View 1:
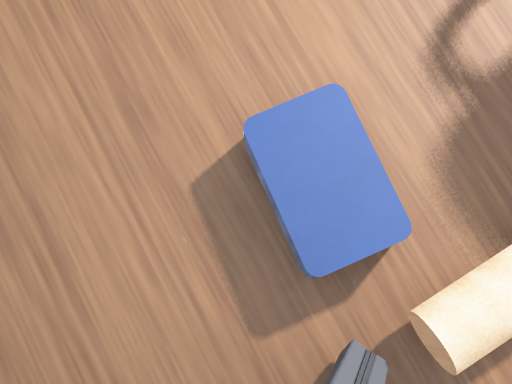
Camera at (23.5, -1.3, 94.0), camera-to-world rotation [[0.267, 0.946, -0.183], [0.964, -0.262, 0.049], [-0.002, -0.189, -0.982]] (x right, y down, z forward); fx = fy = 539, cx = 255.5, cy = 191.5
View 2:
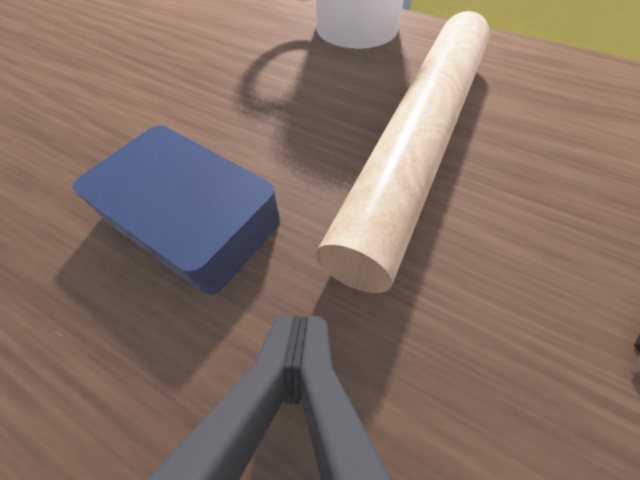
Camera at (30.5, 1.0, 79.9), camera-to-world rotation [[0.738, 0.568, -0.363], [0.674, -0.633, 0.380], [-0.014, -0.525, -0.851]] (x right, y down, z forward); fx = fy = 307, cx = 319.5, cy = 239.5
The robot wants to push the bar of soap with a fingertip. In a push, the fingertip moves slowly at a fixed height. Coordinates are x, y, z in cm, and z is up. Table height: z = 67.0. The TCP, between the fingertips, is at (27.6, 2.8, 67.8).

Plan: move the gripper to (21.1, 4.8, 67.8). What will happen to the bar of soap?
It slides, and turns counterclockwise by about 15° (seen from above).
